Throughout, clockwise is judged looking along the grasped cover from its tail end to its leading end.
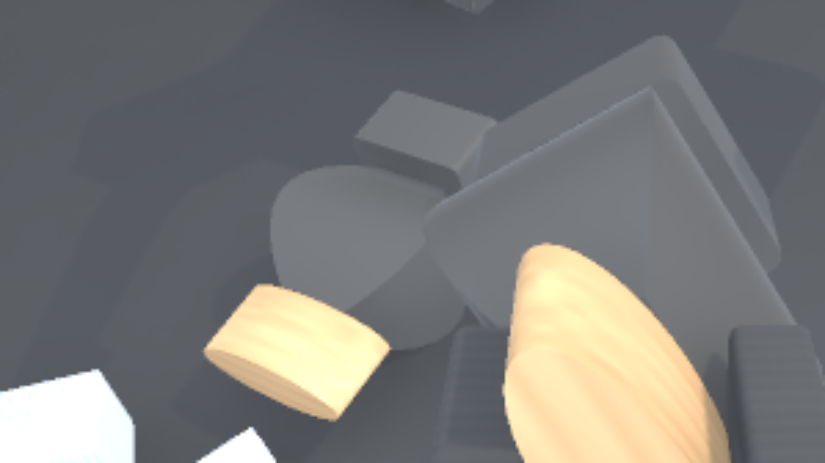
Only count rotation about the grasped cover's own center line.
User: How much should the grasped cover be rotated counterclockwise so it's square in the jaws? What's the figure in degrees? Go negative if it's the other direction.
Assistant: -30
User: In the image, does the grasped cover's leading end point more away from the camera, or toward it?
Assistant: away
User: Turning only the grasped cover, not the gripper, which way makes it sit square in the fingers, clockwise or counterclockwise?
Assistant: clockwise
